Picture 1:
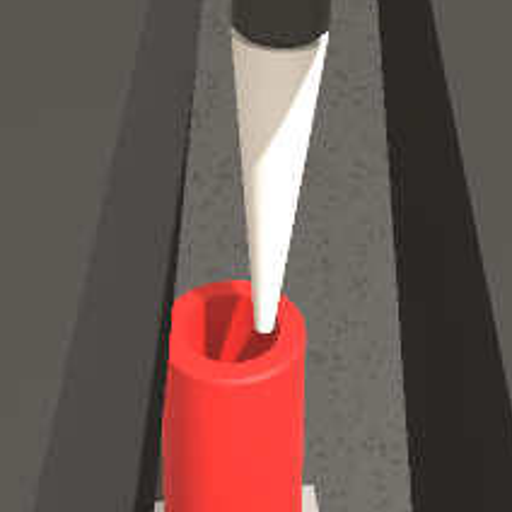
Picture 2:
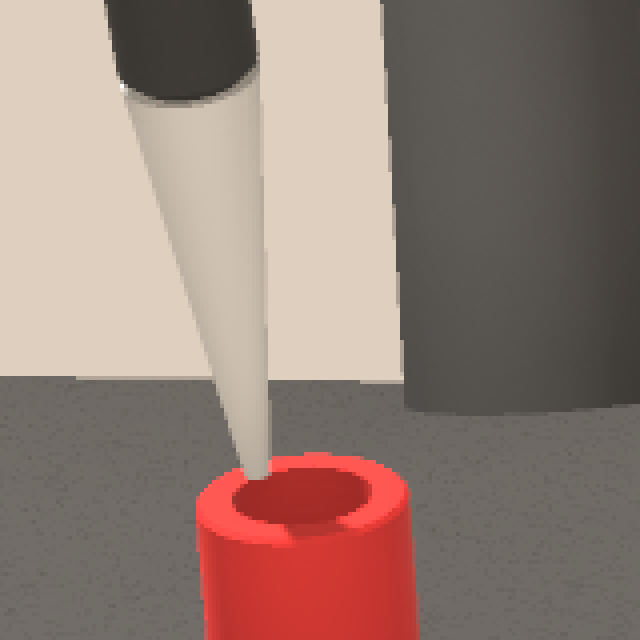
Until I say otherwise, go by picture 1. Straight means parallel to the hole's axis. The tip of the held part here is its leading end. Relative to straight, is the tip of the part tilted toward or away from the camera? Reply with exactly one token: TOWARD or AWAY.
TOWARD

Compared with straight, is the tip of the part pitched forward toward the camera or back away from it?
The tip is pitched forward toward the camera.

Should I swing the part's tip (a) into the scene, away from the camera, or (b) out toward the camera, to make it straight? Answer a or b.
a

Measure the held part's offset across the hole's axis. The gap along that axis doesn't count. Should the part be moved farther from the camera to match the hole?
Yes

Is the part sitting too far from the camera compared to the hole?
No

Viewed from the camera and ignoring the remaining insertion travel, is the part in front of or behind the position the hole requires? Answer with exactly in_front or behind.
in_front

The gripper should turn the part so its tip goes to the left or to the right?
So the tip goes to the right.

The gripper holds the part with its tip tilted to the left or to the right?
The tip is tilted to the left.

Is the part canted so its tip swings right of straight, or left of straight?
Left

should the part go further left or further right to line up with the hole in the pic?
further left

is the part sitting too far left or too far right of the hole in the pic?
too far right

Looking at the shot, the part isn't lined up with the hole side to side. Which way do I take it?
Left
